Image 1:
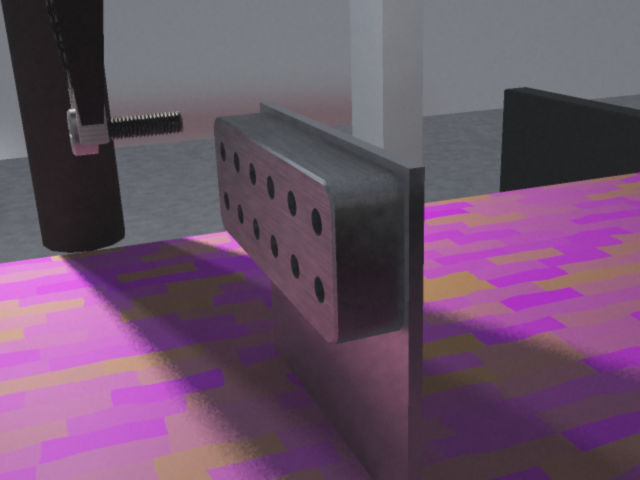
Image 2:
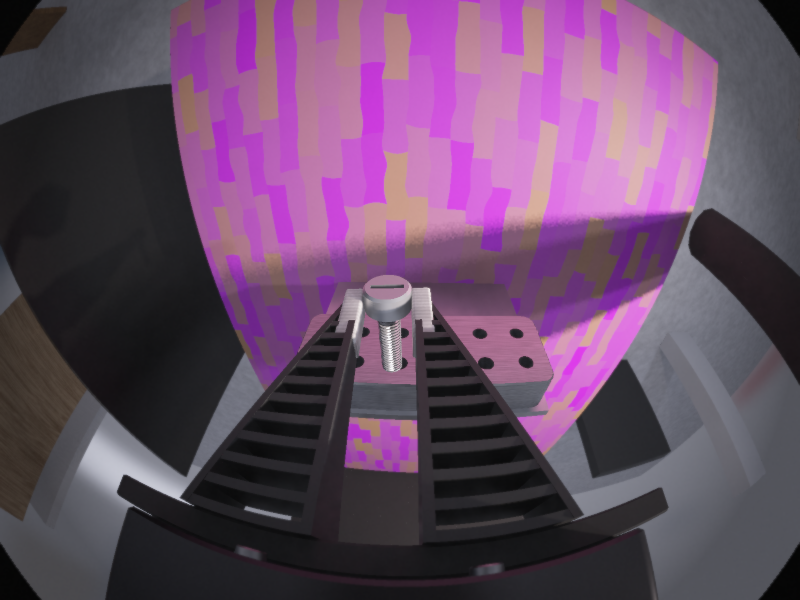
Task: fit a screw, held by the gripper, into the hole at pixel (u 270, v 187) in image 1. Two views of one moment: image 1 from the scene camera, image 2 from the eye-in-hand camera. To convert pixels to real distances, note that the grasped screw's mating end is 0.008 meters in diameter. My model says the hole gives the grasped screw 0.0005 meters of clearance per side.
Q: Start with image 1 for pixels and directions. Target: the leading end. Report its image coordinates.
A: [180, 121]
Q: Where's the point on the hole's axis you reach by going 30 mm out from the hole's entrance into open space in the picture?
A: [191, 198]
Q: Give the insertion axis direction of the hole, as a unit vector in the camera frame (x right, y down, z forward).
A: [0.93, -0.15, 0.34]
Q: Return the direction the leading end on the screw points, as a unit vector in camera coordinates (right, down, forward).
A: [0.93, -0.15, 0.34]
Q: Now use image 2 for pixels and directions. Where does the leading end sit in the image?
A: [392, 365]
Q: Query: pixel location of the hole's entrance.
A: [399, 363]
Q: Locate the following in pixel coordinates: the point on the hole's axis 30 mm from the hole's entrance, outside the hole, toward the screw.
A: [397, 320]
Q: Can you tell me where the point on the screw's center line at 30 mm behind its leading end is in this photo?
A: [387, 304]
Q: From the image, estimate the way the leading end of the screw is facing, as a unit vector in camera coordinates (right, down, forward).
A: [0.03, 0.80, 0.60]
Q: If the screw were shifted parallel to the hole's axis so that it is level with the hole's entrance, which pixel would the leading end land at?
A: [395, 407]
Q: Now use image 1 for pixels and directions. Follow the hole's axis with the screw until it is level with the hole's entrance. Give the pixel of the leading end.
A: [266, 113]
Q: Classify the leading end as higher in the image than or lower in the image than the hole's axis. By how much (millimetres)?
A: higher, 27 mm
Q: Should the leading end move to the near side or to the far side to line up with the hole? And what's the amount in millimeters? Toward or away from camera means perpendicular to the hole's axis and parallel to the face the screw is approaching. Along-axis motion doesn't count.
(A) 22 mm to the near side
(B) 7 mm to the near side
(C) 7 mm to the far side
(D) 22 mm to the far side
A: C
